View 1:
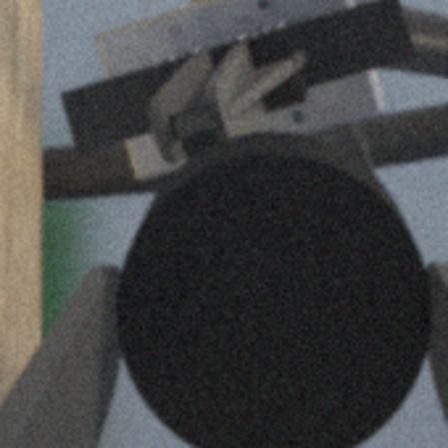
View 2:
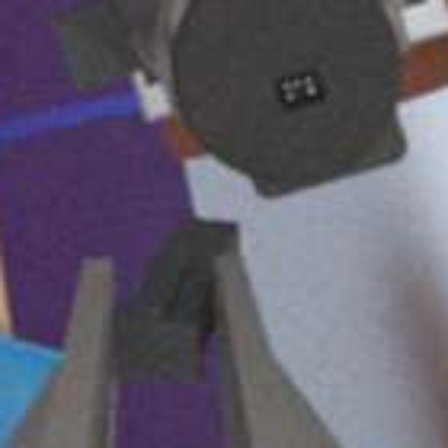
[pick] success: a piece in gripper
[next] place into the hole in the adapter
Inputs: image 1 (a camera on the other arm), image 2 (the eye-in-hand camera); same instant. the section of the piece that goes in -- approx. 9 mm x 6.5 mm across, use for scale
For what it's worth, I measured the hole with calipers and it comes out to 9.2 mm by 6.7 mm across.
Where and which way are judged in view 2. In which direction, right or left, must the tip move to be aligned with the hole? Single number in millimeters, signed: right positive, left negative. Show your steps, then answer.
Tip at (209, 240), hole at (300, 90)
Gap along the axis ≈ 56.3 mm
Pushed straight in, it lands at (217, 125)
Its miss has a component of 84.8 px left
Scale that way ≈ 5.14 px/mm
Offset = 84.8 / 5.14 = 16.5 mm
=> 16.5

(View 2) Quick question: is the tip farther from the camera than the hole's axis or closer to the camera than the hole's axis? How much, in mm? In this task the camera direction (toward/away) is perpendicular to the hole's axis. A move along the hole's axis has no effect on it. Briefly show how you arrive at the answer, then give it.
Tip at (209, 240), hole at (300, 90)
Gap along the axis ≈ 56.3 mm
Pushed straight in, it lands at (217, 125)
Its miss has a component of 31.0 px farther from the camera
Scale that way ≈ 5.07 px/mm
Offset = 31.0 / 5.07 = 6.1 mm
=> 6.1 mm farther

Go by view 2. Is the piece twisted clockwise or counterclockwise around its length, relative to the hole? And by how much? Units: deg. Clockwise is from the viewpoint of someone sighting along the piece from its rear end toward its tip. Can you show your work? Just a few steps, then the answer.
Across its tip, its midline runs from (178, 237) to (240, 243)
Matched to the hole, that would run from (179, 246) to (239, 234)
So it's rolled about 16° clockwise
=> 16° clockwise
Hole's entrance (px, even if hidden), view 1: (282, 242)
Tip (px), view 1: (202, 145)
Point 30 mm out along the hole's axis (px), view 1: (280, 187)
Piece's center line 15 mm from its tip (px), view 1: (195, 131)
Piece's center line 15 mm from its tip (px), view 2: (183, 291)
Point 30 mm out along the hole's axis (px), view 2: (311, 136)
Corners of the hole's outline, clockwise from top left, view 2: (271, 80), (317, 67), (328, 100), (282, 113)
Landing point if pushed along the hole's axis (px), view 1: (174, 231)

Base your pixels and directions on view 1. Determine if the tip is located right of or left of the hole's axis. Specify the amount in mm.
17.6 mm left

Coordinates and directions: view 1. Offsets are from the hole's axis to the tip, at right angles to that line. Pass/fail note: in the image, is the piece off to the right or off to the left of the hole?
Off to the left

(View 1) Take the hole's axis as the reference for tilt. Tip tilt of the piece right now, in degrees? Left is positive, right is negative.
-11°

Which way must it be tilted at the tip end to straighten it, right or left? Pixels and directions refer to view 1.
left
